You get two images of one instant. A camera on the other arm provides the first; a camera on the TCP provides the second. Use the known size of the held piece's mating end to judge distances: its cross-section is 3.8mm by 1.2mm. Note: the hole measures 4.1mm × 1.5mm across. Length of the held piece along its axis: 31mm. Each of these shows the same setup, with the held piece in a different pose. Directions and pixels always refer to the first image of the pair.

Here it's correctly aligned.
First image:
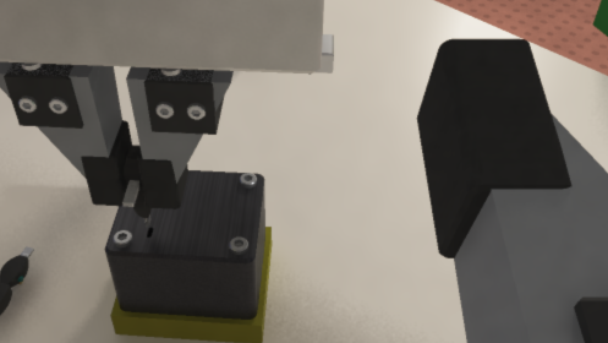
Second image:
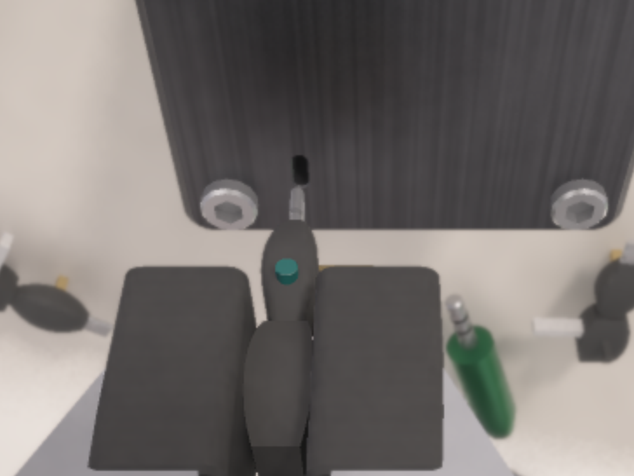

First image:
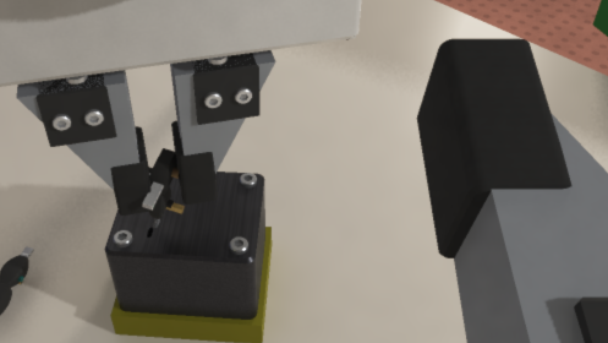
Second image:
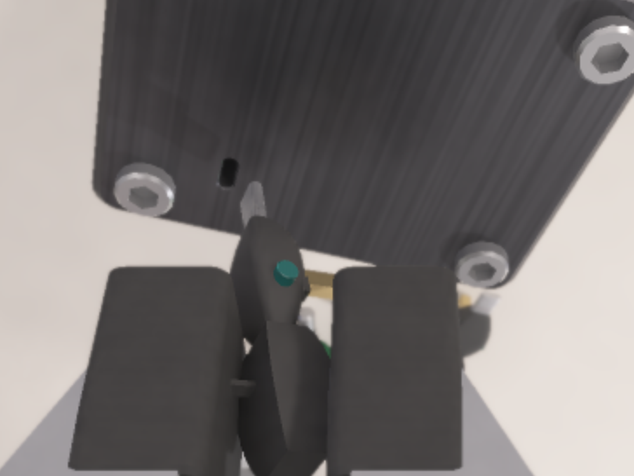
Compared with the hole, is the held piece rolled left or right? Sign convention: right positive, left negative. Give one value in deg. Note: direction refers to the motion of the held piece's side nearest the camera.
-9
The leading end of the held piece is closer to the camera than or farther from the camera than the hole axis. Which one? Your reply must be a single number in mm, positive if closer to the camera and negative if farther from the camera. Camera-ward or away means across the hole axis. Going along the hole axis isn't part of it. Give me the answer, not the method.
0
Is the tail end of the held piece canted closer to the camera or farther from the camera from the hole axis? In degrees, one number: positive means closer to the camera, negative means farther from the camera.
4
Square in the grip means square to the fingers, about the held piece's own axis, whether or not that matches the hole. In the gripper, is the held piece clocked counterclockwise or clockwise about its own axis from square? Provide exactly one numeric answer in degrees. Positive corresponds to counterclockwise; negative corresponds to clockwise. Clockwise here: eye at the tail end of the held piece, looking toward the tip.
-26
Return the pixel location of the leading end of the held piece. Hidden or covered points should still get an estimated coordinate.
(156, 223)

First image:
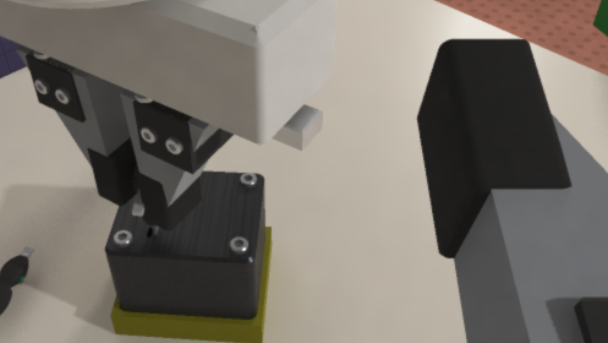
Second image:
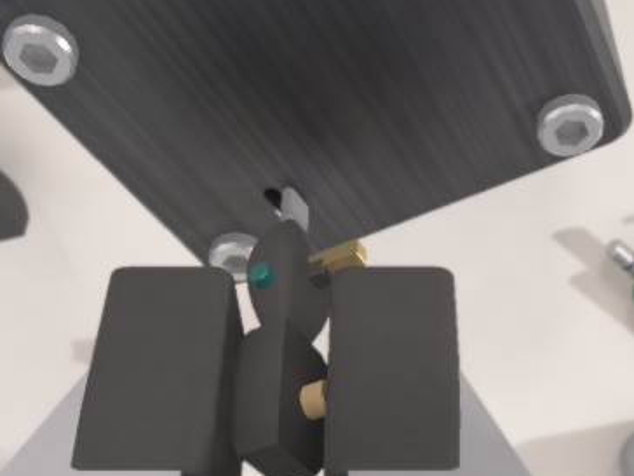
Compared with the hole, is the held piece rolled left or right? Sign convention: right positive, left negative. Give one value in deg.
0
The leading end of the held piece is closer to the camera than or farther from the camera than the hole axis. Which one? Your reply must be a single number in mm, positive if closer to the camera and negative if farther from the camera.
1
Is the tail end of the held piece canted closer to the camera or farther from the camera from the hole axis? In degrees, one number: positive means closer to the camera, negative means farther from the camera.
0
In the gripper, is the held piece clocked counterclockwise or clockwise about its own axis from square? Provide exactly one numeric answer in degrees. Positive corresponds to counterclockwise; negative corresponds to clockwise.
28
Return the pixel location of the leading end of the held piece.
(156, 231)

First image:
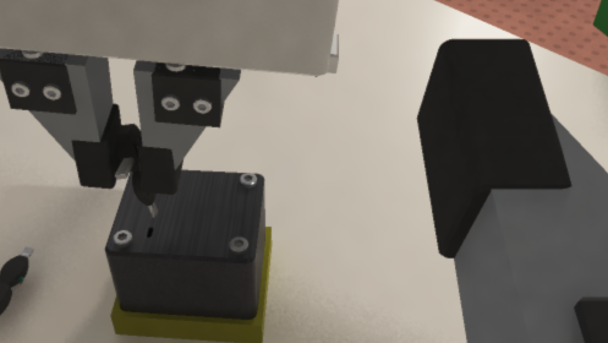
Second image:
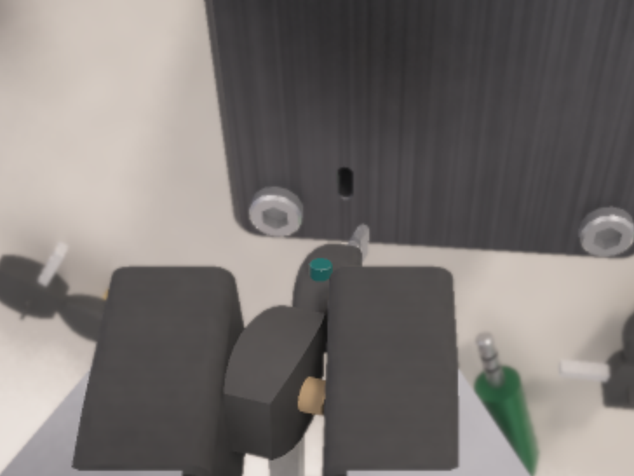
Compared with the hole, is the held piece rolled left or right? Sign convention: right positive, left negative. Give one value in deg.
0
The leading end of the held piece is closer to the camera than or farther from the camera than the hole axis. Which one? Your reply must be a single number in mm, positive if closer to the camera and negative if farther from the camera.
1
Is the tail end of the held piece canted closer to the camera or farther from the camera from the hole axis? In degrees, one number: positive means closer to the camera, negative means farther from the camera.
-15
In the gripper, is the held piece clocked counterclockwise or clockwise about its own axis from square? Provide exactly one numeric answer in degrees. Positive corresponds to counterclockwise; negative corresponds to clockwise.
-3
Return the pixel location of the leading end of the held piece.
(155, 214)

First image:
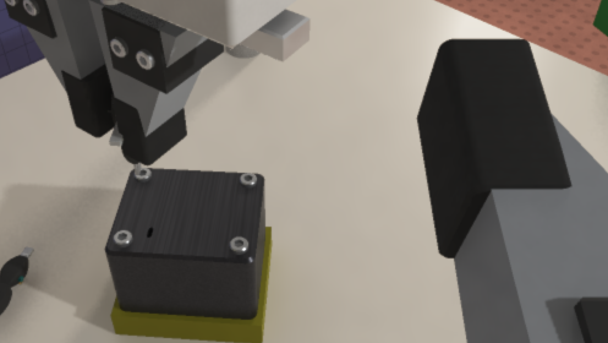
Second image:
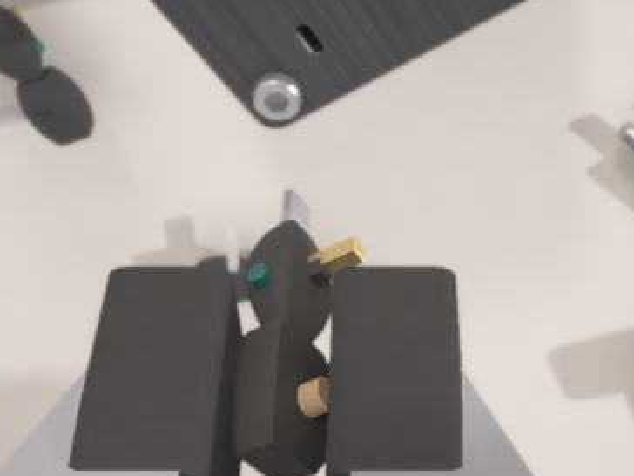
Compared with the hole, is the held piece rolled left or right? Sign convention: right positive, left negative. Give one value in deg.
0
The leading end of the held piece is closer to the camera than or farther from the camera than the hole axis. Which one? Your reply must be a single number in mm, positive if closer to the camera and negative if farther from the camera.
0
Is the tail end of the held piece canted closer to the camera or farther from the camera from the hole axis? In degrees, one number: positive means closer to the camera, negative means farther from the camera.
0
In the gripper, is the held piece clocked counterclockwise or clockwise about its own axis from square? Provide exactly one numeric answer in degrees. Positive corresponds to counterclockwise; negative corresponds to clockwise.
32
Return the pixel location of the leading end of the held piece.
(138, 171)

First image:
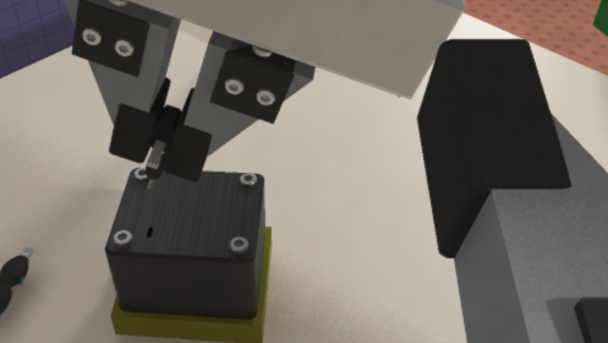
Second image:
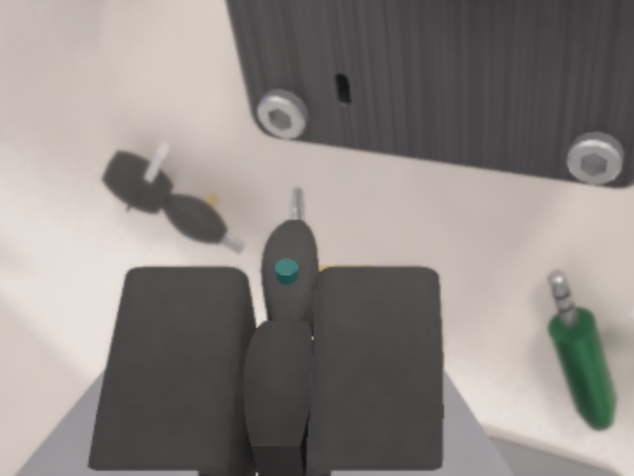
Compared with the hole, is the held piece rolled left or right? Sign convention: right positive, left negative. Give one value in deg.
-5
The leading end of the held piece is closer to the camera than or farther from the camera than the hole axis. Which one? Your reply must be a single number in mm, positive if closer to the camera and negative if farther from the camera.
-1
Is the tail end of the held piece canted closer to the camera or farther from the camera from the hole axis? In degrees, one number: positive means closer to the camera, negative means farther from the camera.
7
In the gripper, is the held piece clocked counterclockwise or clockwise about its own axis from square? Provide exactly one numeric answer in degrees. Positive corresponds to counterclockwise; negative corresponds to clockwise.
0
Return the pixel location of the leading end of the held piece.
(150, 185)
